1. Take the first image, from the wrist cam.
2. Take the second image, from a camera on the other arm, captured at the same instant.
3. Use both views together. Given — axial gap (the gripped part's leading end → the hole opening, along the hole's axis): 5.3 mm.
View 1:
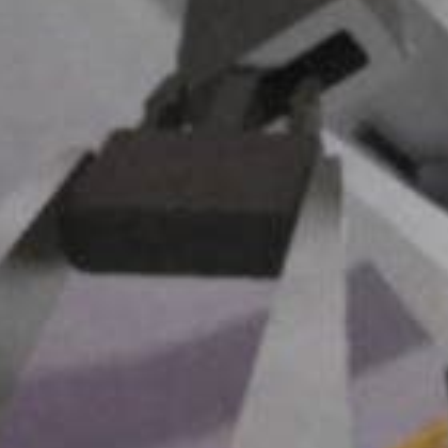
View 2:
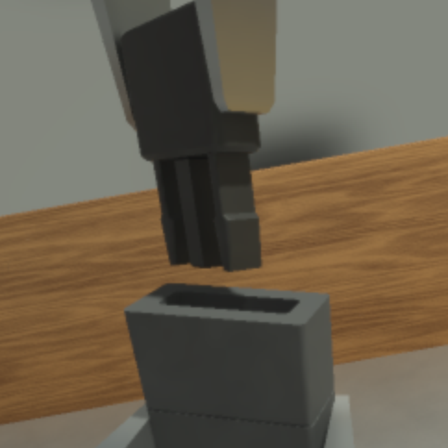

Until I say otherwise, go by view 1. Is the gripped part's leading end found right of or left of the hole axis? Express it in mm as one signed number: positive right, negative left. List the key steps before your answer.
Leading end at (245, 96), hole at (290, 86)
Gap along the axis ≈ 5.3 mm
Pushed straight in, it lands at (245, 78)
Its miss has a component of 45.0 px left
Scale that way ≈ 6.22 px/mm
Offset = 45.0 / 6.22 = 7.2 mm
Final answer: -7.2
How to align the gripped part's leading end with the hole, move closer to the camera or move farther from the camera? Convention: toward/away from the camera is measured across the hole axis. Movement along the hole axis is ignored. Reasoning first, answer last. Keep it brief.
View 1: leading end at (245, 96), hole at (290, 86)
View 2: leading end at (214, 266), hole at (229, 302)
Let g be the gap along the axis, d the offset away from view 1's camera, and s the offset to the right in view 1
s ≈ -7.2 mm
In view 1 it looks 1.5 mm out along the axis: 0.51 g + 0.86 d + 0.03 s = 1.5
In view 2 it looks 7.3 mm out along the axis: 0.94 g - 0.14 d - 0.3 s = 7.3
Solving: g = 5.3 mm, d = -1.1 mm
Final answer: farther
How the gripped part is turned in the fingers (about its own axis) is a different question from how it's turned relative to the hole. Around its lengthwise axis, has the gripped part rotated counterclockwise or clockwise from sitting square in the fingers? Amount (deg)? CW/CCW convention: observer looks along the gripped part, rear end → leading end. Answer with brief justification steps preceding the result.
Across its leading end, its midline runs from (169, 93) to (320, 98)
Square in the fingers, that would run from (169, 93) to (320, 98)
So it's rolled about 0°
Final answer: 0°
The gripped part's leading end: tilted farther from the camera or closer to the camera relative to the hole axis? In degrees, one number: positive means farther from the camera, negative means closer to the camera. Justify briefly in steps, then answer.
Leading end at (245, 96)
30 mm back along its center line: (204, 195)
If it were straight, that would be at (239, 211)
The difference has a component of 14.2 px closer to the camera
At about 5.92 px/mm, that's 14.2 / 5.92 = 2.4 mm
Its rear end leans asin(2.4 / 30) = 5° that way, so its leading end points farther from the camera
Final answer: +5
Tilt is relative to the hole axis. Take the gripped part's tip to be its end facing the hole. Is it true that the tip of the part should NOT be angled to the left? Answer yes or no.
no
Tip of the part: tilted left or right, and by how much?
Right by 9°
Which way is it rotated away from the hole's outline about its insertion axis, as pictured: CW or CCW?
CW
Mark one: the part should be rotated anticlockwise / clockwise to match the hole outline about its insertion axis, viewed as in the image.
anticlockwise
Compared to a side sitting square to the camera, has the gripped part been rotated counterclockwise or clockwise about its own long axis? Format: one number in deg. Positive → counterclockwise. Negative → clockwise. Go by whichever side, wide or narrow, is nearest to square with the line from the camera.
+24
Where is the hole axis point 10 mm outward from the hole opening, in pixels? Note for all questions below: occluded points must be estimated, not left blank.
(291, 119)
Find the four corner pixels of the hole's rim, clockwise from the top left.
(208, 110), (345, 25), (373, 62), (239, 143)
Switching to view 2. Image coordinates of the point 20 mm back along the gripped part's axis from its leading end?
(198, 159)
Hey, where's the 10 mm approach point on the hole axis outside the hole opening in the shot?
(222, 251)
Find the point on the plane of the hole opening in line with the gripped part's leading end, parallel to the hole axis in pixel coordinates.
(217, 291)
